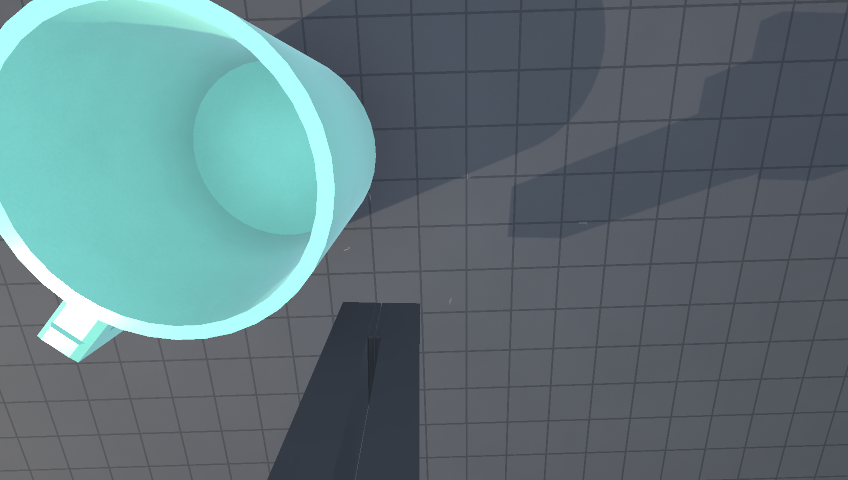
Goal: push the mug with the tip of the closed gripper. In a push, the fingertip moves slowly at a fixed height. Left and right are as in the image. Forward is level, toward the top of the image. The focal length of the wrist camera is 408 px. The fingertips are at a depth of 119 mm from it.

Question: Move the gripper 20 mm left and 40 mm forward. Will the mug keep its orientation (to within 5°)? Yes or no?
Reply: No

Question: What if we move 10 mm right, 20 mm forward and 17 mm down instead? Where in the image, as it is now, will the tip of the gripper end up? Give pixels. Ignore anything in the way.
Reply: (416, 250)

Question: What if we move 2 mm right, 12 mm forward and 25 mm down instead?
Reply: (394, 266)

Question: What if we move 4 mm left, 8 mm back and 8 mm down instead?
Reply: (370, 345)

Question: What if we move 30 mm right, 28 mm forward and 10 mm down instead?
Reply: (483, 231)
